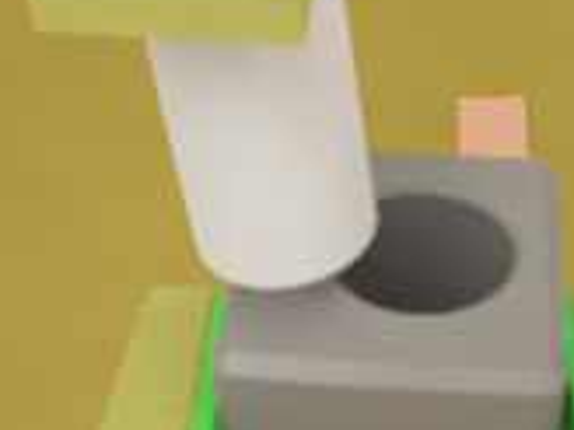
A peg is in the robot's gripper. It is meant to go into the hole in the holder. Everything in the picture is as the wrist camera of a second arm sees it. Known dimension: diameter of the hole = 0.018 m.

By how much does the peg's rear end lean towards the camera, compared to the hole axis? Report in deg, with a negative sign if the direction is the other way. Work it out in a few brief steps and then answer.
If it were straight, the peg would be seen about 50° from end-on
It's seen about 51° from end-on
Its rear end leans 51 - 50 = 1° further from the camera, so its tip points nearer to the camera
So: -1
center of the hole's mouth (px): (422, 245)
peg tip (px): (287, 234)
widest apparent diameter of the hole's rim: 186 px
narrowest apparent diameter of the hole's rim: 120 px
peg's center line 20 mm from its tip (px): (251, 58)
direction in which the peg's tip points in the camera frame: [0.10, 0.87, 0.48]
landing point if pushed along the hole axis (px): (288, 245)
